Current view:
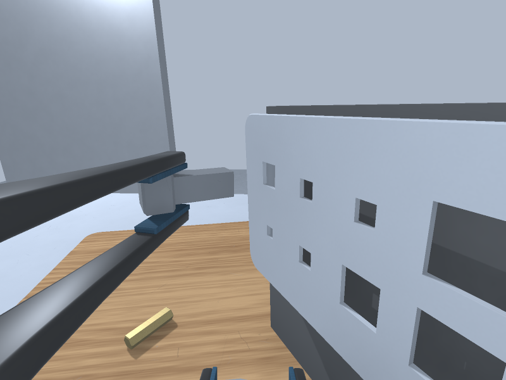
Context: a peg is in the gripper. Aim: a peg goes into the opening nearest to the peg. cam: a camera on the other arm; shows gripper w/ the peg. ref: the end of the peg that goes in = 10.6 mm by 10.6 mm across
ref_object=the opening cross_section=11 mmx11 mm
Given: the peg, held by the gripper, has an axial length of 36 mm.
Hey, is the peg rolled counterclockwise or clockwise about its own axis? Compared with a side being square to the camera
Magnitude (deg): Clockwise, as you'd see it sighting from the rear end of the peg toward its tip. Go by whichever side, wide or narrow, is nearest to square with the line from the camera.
Clockwise, 15°

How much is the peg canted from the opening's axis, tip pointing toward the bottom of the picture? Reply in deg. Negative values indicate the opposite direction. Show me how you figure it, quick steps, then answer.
Tip at (229, 181)
30 mm back along its center line: (156, 189)
If it were straight, that would be at (156, 192)
The difference has a component of 3.3 px toward the top of the picture
At about 2.62 px/mm, that's 3.3 / 2.62 = 1.3 mm
Its rear end leans asin(1.3 / 30) = 2° that way, so its tip points toward the bottom of the picture
Final answer: 2

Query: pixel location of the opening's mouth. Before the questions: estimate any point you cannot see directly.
(268, 175)

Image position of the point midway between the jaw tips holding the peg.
(179, 185)

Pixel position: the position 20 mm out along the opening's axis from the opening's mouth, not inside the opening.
(227, 181)

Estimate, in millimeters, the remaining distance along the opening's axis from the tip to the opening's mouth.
19.3 mm

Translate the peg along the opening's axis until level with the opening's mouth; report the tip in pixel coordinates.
(268, 175)

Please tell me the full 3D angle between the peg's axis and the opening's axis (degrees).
3°
